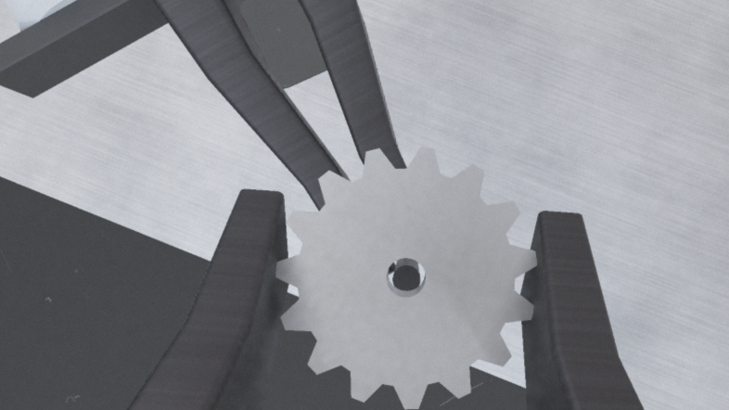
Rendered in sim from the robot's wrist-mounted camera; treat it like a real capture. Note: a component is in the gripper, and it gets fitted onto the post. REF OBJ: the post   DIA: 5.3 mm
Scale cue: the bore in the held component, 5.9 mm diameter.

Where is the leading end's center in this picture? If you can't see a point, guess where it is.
(406, 272)
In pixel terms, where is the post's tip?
(406, 279)
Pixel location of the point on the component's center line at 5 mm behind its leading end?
(406, 275)
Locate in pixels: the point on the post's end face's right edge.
(420, 279)
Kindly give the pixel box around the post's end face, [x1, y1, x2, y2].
[392, 265, 420, 293]
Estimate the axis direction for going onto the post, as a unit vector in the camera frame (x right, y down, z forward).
[0.01, -0.01, 1.00]
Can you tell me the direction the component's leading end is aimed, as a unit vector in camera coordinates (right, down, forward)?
[0.02, -0.01, 1.00]
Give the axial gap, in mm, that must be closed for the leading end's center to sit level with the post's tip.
Unclear when looking along the axis: about 12 to 28 mm. A side view would settle it.
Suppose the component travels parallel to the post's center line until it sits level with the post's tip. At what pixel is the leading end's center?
(406, 265)
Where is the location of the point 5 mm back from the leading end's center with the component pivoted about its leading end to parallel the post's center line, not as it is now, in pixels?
(406, 275)
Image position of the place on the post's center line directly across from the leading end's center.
(406, 289)
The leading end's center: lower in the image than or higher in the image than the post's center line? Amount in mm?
higher, 2.7 mm
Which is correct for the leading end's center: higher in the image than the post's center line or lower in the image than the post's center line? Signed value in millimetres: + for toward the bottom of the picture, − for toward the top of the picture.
-2.7
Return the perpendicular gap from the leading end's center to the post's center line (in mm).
2.7 mm
